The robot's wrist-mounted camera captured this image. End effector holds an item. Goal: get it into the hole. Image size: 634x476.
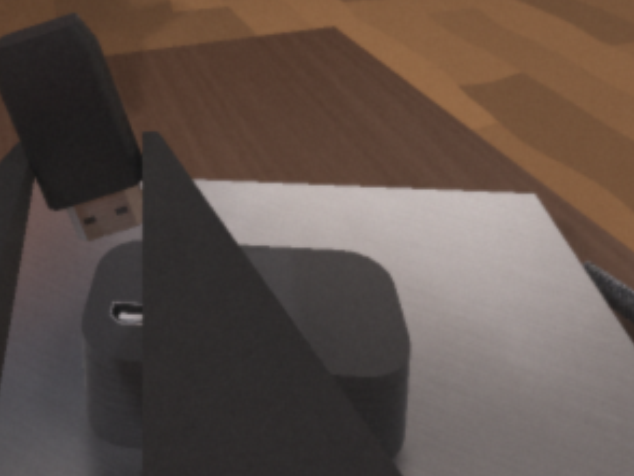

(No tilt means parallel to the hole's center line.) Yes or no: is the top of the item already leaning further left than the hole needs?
yes
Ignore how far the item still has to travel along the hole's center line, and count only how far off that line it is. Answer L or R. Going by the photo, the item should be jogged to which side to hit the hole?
R
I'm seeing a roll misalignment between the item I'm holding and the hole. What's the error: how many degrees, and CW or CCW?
7.9° CCW
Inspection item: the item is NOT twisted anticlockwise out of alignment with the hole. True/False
False
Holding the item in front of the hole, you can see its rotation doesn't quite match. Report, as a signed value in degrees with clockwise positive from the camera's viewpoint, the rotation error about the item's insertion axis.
-7.9 degrees
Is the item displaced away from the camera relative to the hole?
No
